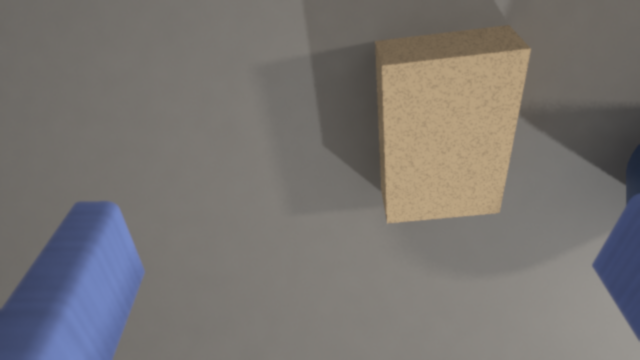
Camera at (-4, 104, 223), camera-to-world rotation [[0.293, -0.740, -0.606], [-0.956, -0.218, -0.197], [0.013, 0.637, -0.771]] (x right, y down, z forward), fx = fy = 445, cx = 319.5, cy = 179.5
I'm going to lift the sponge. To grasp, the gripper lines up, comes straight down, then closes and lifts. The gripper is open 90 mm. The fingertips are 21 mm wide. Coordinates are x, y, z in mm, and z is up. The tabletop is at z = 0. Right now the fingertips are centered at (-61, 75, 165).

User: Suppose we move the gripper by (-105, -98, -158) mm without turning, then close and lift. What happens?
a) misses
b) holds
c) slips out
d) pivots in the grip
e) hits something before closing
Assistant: b

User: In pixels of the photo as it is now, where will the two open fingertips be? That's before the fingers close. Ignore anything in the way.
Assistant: (359, 195) and (498, 193)

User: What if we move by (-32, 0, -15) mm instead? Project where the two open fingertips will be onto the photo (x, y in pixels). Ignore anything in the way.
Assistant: (146, 278) and (495, 272)
